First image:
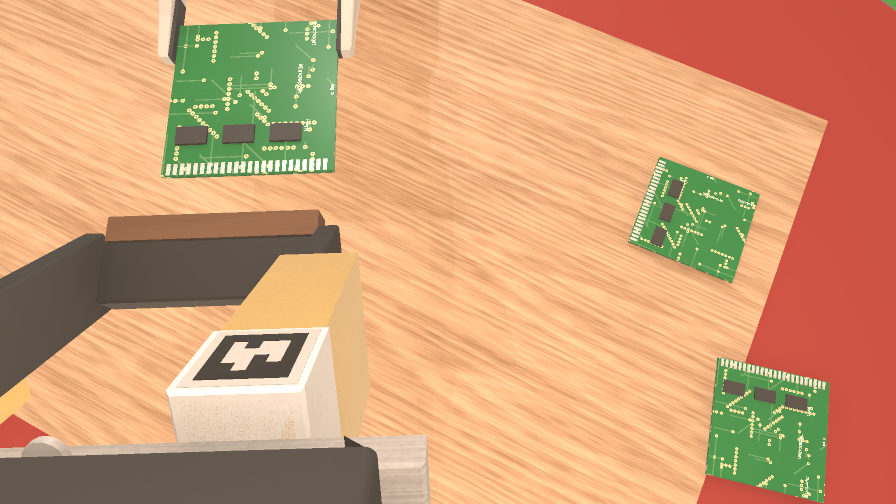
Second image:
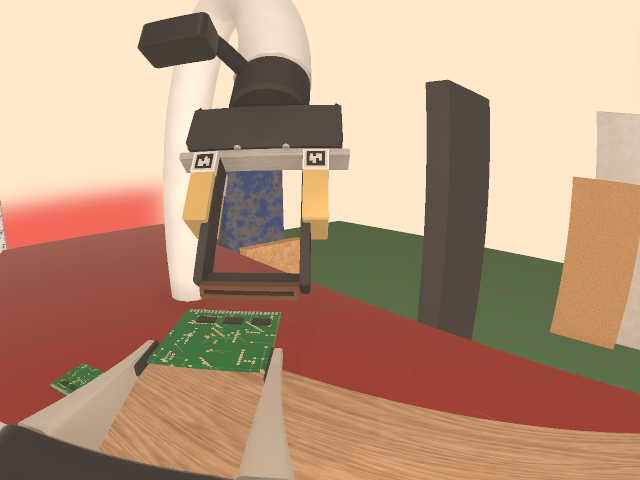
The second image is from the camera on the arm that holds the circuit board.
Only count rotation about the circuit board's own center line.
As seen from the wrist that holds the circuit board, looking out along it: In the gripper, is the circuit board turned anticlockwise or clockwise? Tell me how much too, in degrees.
0°

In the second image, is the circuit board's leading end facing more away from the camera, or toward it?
away
